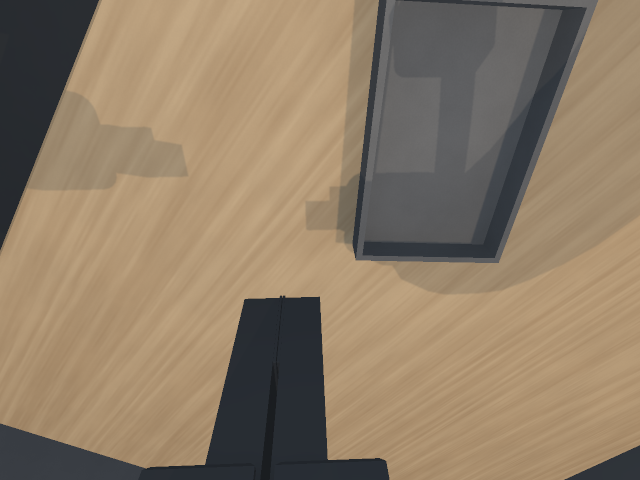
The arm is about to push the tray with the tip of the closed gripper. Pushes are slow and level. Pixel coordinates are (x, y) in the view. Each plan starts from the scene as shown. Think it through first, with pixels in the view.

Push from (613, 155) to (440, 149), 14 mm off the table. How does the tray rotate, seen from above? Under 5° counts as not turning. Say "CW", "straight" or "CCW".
Center of mass: (446, 146)
The line of the push goes through the center of mass.
That leaves almost no lever to turn it.
Answer: straight

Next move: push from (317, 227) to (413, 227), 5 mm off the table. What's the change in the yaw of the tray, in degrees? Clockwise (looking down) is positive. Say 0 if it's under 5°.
Center of mass: (446, 146)
Looking along the push, its line passes 56 mm right of the center of mass.
Pushing on the right turns it counterclockwise.
Answer: -25
